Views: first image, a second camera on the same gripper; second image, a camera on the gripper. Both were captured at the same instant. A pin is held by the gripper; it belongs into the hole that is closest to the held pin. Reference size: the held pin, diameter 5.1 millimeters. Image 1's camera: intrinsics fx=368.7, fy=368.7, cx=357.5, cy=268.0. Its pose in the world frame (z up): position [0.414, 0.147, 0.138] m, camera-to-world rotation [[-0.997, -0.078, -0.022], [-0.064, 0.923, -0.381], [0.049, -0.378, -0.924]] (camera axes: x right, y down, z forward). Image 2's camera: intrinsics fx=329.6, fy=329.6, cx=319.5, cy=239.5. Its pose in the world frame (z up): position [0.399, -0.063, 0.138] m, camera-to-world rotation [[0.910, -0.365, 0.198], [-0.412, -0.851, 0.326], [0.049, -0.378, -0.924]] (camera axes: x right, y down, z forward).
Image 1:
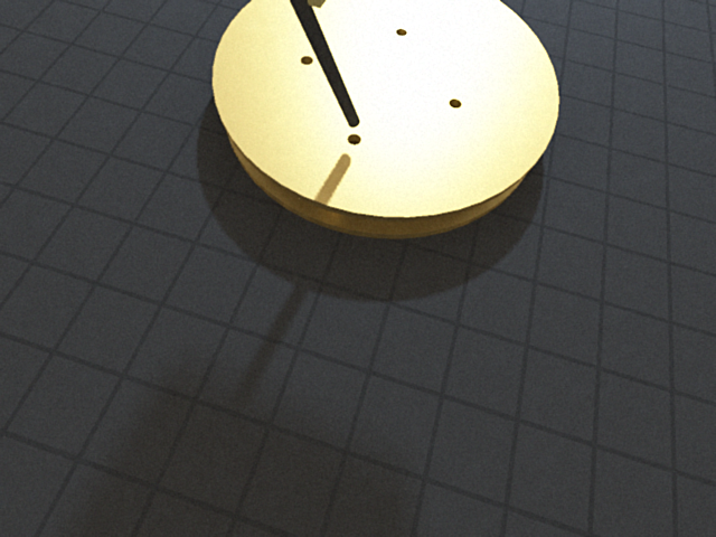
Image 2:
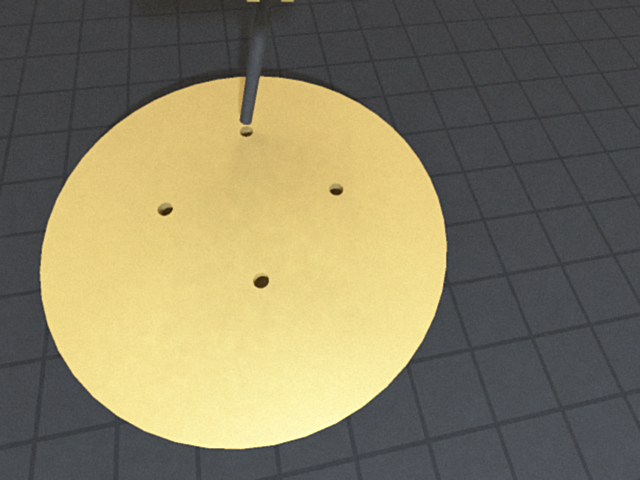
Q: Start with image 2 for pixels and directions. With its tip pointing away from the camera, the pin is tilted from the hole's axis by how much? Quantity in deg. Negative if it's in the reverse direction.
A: -8
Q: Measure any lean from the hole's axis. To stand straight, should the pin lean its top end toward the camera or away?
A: toward
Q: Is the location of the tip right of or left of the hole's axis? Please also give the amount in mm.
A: 0.5 mm right
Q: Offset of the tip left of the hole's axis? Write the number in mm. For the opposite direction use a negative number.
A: -0.5
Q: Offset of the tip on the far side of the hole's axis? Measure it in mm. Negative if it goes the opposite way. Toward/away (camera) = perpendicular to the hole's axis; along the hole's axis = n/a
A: -1.4
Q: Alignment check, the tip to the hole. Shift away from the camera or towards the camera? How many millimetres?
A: 1.4 mm away
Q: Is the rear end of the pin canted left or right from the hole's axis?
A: Right
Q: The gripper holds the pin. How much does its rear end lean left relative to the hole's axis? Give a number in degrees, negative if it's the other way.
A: -18
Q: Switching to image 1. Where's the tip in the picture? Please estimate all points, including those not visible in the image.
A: [354, 123]
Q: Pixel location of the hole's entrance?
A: [354, 139]
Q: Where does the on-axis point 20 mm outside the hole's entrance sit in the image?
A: [356, 100]
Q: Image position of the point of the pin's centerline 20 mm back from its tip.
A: [337, 85]
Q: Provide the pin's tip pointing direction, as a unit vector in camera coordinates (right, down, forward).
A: [0.29, 0.30, 0.91]
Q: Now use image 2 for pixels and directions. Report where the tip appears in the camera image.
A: [245, 121]
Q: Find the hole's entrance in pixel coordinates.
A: [246, 131]
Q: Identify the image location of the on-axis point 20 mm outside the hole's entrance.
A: [238, 96]
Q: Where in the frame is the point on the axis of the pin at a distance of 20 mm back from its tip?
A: [252, 78]
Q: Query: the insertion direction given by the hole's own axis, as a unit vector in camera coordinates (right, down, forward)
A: [-0.05, 0.38, 0.92]
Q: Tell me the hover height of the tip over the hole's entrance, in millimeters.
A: 7.4
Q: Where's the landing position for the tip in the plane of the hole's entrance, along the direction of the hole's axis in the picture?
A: [248, 133]
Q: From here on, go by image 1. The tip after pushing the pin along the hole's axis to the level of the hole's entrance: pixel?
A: [353, 136]
